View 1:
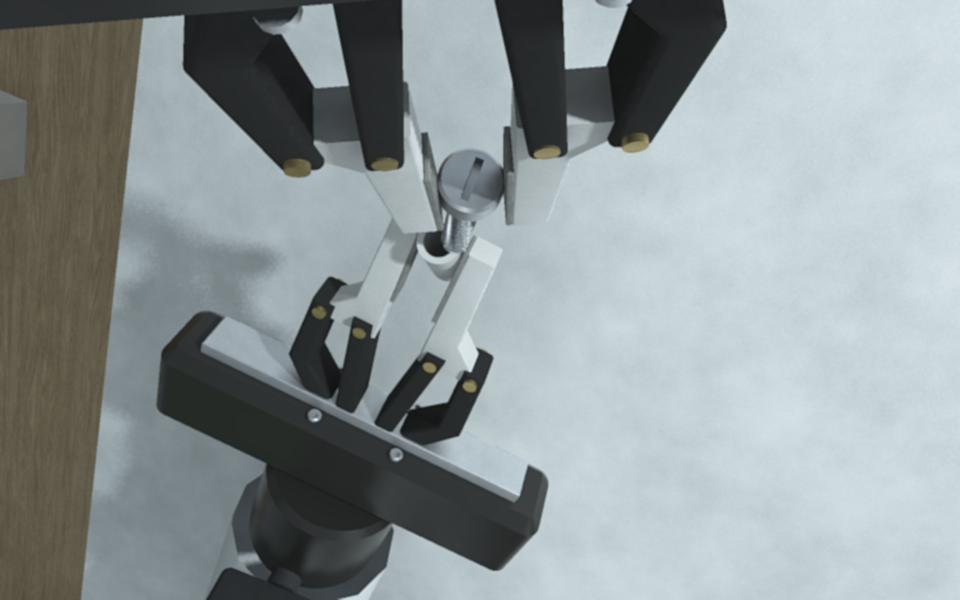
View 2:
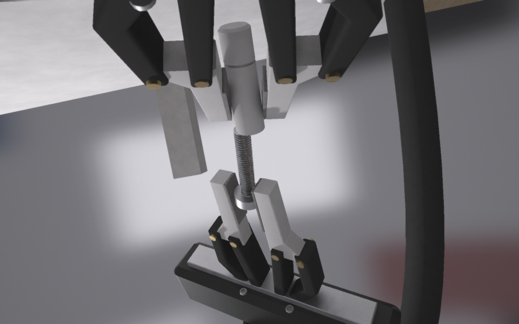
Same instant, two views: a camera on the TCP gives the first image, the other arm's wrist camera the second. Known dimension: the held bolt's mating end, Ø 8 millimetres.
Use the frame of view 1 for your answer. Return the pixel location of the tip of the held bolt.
[454, 240]

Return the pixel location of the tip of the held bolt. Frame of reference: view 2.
[241, 128]

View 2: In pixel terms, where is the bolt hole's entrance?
[250, 128]

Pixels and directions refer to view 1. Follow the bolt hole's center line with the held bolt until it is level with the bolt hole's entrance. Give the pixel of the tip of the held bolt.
[455, 241]

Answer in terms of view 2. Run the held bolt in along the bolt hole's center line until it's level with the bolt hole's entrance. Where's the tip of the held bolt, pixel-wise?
[241, 127]

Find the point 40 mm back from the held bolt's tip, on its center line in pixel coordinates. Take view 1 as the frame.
[468, 191]

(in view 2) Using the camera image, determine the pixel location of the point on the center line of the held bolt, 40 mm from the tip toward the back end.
[248, 190]

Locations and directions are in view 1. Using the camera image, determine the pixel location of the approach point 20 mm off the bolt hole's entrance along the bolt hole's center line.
[432, 228]

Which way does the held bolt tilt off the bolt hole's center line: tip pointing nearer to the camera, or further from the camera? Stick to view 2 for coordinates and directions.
nearer

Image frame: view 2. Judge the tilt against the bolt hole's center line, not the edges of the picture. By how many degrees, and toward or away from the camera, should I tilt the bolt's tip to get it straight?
9 degrees, away from the camera.

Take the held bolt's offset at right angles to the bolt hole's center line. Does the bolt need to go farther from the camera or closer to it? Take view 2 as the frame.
Closer to the camera, by 3 mm.

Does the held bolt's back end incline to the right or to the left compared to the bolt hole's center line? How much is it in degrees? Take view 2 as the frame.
left, 3°

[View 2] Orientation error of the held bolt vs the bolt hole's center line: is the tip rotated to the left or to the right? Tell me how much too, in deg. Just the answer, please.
right, 3°

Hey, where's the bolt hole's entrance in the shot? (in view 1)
[438, 242]
